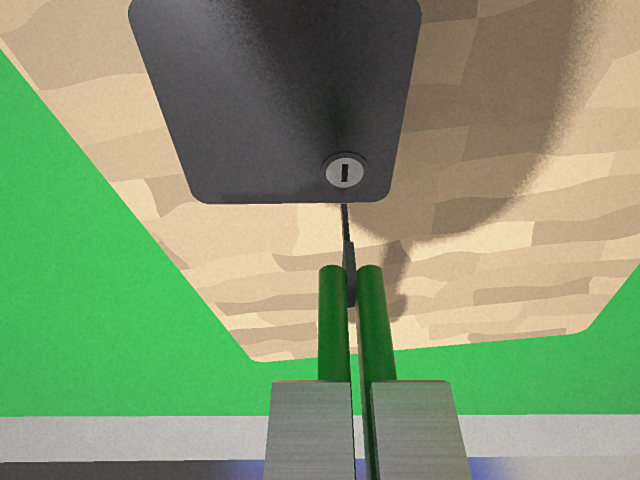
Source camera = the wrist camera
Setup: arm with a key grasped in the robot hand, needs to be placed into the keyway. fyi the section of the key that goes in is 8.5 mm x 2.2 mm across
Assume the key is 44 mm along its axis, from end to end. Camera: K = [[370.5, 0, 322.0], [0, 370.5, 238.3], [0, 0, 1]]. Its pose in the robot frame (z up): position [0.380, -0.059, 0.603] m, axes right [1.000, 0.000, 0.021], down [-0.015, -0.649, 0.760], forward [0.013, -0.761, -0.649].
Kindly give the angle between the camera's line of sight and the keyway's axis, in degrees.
40
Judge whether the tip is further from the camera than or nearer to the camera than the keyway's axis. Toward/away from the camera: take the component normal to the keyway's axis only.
Further
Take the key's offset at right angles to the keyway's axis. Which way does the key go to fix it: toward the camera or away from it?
Toward the camera, 14.4 mm.
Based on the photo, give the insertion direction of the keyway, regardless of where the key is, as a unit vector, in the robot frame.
[0.00, 0.00, -1.00]
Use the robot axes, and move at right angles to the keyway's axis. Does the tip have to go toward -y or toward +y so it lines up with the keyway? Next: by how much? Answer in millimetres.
14.5 mm +y
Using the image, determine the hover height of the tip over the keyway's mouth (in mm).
3.1
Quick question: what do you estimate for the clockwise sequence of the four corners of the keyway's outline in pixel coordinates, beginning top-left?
(342, 164), (348, 164), (347, 181), (341, 181)
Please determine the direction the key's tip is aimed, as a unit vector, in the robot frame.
[0.00, 0.00, -1.00]
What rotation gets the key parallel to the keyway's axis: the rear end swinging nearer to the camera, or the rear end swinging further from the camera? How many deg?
0 deg
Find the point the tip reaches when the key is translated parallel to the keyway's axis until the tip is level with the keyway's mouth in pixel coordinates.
(342, 200)
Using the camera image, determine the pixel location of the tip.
(343, 205)
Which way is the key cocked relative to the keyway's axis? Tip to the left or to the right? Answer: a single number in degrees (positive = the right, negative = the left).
0
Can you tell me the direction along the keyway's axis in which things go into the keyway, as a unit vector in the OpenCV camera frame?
[-0.02, -0.76, 0.65]
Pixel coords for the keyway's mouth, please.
(344, 173)
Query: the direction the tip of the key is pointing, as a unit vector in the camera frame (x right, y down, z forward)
[-0.02, -0.76, 0.65]
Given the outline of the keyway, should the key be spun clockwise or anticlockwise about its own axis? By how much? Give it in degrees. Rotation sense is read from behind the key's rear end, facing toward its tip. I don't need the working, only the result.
0 deg
